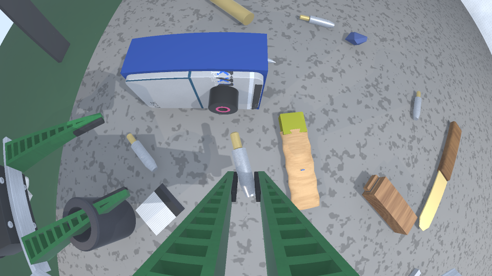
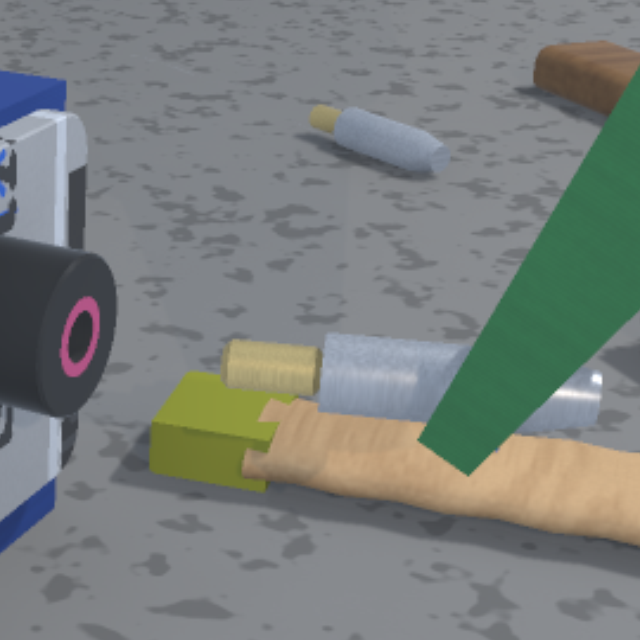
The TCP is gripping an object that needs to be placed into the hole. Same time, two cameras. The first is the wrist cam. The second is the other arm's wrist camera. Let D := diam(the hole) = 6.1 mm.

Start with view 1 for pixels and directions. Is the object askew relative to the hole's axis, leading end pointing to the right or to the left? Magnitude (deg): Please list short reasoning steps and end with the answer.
Leading end at (233, 132)
30 mm back along its center line: (246, 180)
If it were straight, that would be at (232, 182)
The difference has a component of 14.3 px to the right
At about 1.7 px/mm, that's 14.3 / 1.7 = 8.4 mm
Its back end leans asin(8.4 / 30) = 16° that way, so its leading end points to the left
=> Left, 16°

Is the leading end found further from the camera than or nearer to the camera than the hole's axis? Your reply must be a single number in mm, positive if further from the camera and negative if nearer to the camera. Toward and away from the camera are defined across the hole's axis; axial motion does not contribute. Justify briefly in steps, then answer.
View 1: leading end at (233, 132), hole at (222, 109)
View 2: leading end at (222, 362), hole at (80, 337)
Let g be the gap along the axis, d the offset away from view 1's camera, and s the offset to the right in view 1
s ≈ 7.6 mm
In view 1 it looks 13.9 mm out along the axis: 0.93 g + 0.37 d - 0.01 s = 13.9
In view 2 it looks -0.7 mm across the axis (down is positive): 0.93 d - 0.36 s = -0.7
Solving: g = 14.2 mm, d = 2.2 mm
=> 2.2

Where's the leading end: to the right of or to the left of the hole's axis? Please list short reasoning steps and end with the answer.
Leading end at (233, 132), hole at (222, 109)
Gap along the axis ≈ 14.1 mm
Pushed straight in, it lands at (234, 111)
Its miss has a component of 12.1 px to the right
Scale that way ≈ 1.59 px/mm
Offset = 12.1 / 1.59 = 7.6 mm
=> Right
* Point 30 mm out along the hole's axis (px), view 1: (220, 157)
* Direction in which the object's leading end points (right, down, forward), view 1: [-0.26, -0.94, 0.23]
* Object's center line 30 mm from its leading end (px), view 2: (502, 389)
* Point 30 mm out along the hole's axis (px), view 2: (336, 395)
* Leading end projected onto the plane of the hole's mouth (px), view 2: (109, 337)
